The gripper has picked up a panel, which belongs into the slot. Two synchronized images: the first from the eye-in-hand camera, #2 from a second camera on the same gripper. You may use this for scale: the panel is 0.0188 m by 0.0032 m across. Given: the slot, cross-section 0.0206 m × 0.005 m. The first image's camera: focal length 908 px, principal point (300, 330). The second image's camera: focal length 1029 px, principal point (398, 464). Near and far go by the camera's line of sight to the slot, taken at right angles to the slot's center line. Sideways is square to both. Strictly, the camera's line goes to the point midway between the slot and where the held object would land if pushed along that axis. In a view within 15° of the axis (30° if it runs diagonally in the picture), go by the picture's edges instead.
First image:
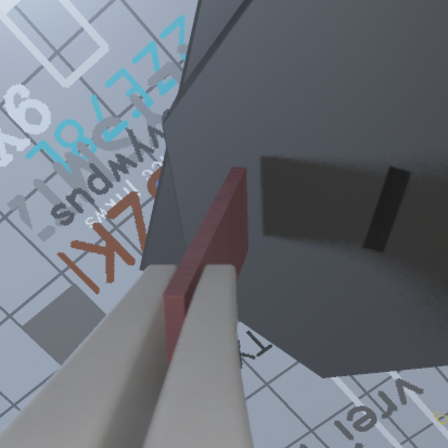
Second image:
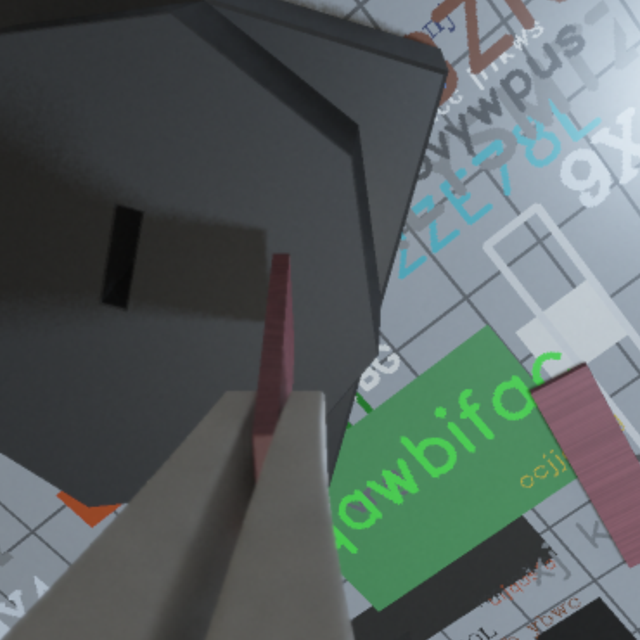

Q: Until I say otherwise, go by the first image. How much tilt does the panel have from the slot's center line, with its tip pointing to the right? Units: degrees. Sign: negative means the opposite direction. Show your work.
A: Tip at (240, 208)
30 mm back along its center line: (219, 255)
If it were straight, that would be at (231, 262)
The difference has a component of 10.7 px to the left
At about 5.22 px/mm, that's 10.7 / 5.22 = 2.0 mm
Its back end leans asin(2.0 / 30) = 4° that way, so its tip points to the right
=> 4
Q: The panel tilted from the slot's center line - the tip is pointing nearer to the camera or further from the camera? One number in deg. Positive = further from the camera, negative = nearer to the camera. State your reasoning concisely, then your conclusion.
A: Tip at (240, 208)
30 mm back along its center line: (219, 255)
If it were straight, that would be at (231, 262)
The difference has a component of 6.8 px nearer to the camera
At about 4.87 px/mm, that's 6.8 / 4.87 = 1.4 mm
Its back end leans asin(1.4 / 30) = 3° that way, so its tip points further from the camera
=> 3
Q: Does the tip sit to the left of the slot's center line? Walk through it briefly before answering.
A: Tip at (240, 208), slot at (386, 211)
Gap along the axis ≈ 11.7 mm
Pushed straight in, it lands at (243, 191)
Its miss has a component of 142.5 px to the left
Scale that way ≈ 4.29 px/mm
Offset = 142.5 / 4.29 = 33.2 mm
=> Yes
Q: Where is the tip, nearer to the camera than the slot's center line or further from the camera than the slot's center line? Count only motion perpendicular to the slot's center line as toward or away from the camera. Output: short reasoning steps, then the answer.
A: The first image: tip at (240, 208), slot at (386, 211)
The second image: tip at (283, 300), slot at (121, 258)
Let g be the gap along the axis, d the offset away from the first image's camera, and s the offset to the right in the first image
s ≈ -33.2 mm
In the first image it looks -8.6 mm out along the axis: 0.35 g + 0.91 d + 0.21 s = -8.6
In the second image it looks -14.1 mm out along the axis: 0.37 g - 0.64 d + 0.68 s = -14.1
Solving: g = 11.9 mm, d = -6.4 mm
=> Nearer
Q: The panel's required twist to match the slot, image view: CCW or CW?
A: CW
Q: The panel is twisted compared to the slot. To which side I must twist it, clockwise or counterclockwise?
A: Clockwise
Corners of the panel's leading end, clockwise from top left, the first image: (232, 166), (246, 167), (248, 249), (234, 248)
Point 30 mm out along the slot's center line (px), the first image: (399, 261)
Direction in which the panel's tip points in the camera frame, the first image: [0.07, -0.42, 0.91]
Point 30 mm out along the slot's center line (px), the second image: (79, 307)
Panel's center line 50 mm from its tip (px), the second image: (275, 419)
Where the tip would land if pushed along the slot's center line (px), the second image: (289, 282)
